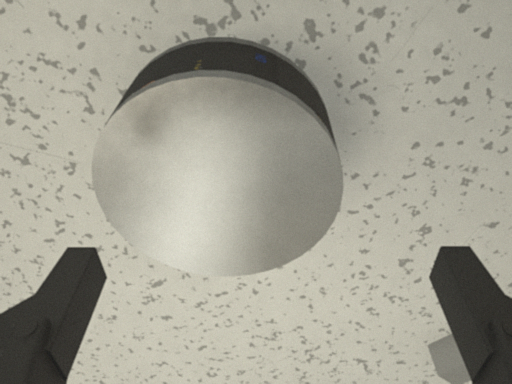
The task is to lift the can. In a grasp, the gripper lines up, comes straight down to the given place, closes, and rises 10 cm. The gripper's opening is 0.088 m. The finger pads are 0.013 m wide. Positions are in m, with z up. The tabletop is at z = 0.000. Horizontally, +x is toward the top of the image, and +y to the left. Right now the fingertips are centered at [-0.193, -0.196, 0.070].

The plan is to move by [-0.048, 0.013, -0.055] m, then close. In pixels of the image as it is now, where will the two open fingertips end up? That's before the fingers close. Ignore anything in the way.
[137, 241] and [333, 241]

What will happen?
It slips out as the fingers close.

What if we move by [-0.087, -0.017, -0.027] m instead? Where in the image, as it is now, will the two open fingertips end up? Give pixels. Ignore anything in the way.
[204, 347] and [399, 348]

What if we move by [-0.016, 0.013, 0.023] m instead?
[35, 377] and [392, 379]

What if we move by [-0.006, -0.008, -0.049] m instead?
[167, 174] and [406, 173]

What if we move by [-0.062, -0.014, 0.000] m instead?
[179, 379] and [424, 380]

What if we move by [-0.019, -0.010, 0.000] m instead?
[149, 307] and [449, 308]
